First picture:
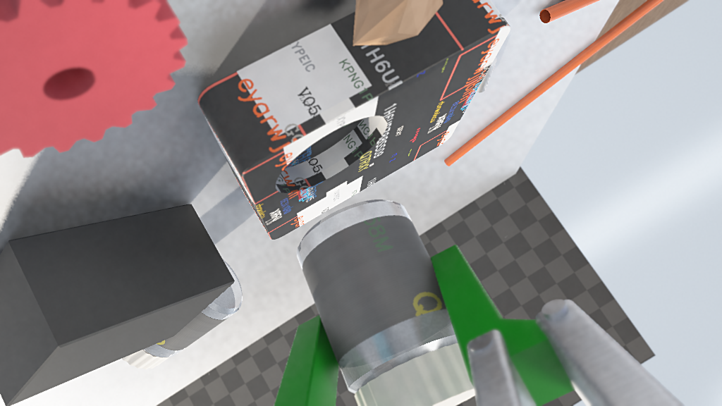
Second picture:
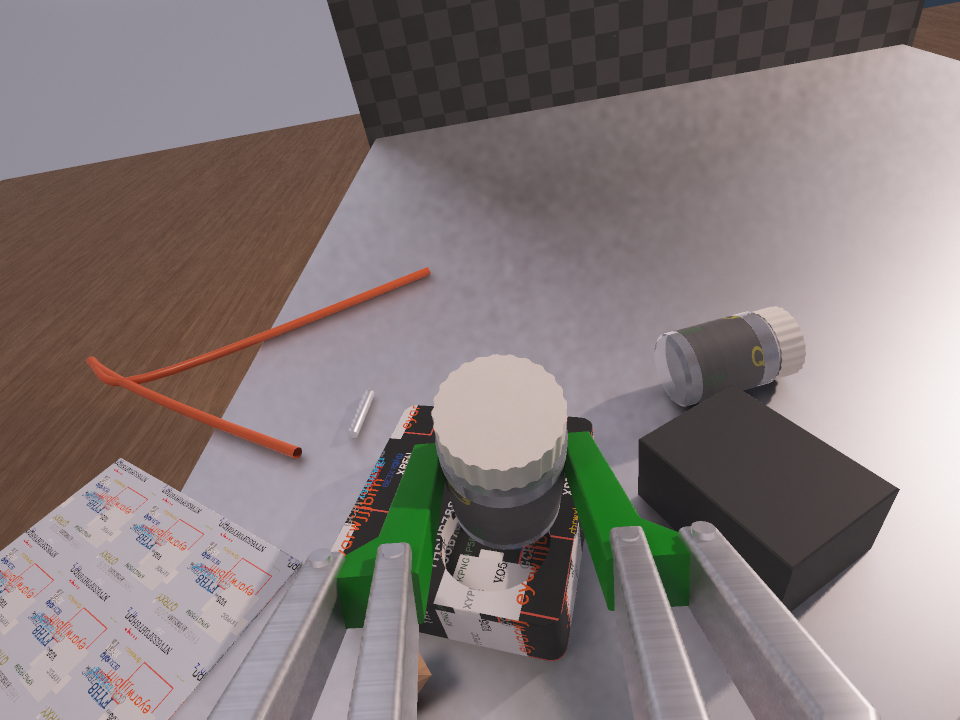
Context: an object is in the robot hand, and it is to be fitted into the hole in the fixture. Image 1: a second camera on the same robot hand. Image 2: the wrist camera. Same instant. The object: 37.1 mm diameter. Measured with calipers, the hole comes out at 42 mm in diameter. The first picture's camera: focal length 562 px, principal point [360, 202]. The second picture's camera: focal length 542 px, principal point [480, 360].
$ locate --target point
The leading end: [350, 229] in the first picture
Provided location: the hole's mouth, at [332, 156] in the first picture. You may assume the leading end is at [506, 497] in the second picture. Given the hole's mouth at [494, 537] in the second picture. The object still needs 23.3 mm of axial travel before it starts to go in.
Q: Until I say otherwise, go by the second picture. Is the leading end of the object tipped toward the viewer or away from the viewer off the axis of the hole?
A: away
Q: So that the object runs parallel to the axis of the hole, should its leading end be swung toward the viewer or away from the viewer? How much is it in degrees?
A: toward, 16°
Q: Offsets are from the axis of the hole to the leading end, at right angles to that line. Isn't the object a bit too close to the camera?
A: Yes
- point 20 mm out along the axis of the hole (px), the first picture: [365, 207]
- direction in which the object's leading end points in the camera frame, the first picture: [-0.38, -0.82, 0.43]
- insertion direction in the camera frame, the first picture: [-0.53, -0.83, 0.20]
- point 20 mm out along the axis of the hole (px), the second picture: [485, 505]
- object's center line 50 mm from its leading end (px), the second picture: [500, 425]
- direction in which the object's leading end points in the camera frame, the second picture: [0.07, 0.60, 0.80]
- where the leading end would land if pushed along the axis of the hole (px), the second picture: [515, 535]
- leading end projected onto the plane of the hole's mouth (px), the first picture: [312, 169]
